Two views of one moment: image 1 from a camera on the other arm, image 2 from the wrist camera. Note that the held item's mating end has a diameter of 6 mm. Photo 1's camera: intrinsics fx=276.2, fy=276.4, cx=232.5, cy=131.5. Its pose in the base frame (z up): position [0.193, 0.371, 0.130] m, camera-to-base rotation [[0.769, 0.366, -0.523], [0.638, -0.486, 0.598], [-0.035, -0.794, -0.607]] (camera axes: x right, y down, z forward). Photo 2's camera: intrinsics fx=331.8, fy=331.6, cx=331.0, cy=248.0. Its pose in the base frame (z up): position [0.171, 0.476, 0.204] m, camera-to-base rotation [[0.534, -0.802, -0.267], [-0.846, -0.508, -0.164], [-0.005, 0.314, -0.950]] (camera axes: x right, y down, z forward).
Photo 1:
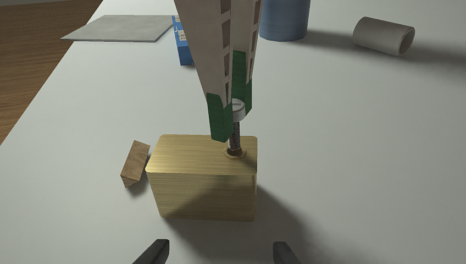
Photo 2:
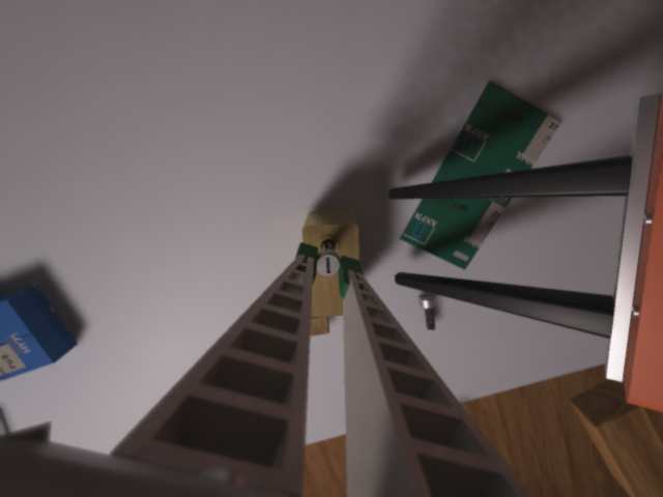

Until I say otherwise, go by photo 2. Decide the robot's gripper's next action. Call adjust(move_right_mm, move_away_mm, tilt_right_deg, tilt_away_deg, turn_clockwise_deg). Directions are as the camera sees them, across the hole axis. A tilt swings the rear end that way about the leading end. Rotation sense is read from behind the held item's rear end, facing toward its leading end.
adjust(0.2, -0.2, -1, 0, 0)
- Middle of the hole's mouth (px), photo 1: [234, 150]
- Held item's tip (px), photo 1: [234, 146]
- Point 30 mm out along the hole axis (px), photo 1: [232, 98]
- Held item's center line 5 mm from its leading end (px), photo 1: [234, 139]
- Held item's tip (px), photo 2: [328, 247]
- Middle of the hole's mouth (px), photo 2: [328, 246]
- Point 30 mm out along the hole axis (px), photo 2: [327, 267]
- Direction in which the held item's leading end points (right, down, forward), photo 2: [-0.01, -0.32, 0.95]
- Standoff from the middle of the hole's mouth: 2.2 mm
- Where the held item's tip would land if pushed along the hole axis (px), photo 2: [328, 246]
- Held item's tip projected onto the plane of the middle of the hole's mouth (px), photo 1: [234, 150]
